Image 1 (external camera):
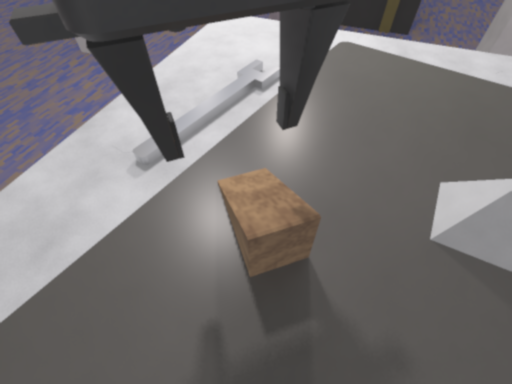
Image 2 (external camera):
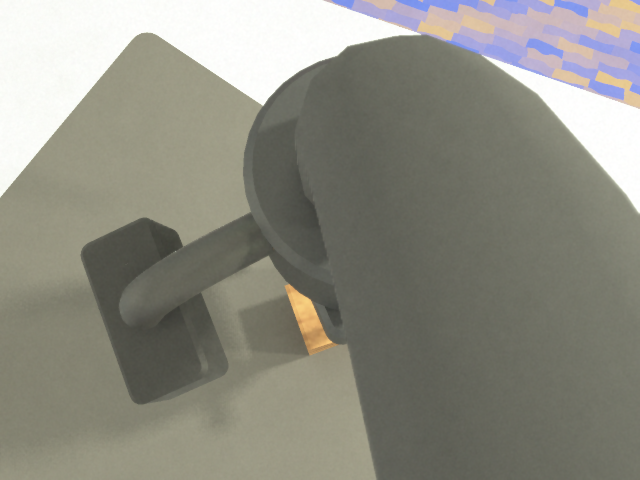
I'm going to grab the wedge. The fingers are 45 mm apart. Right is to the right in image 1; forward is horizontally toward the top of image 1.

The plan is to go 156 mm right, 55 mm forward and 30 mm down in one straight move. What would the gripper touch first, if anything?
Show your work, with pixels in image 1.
Path of the gripper's tip: (233, 139) to (483, 116)
Height above the table: 71 mm to 42 mm
Nothing is in the way.
Answer: Nothing
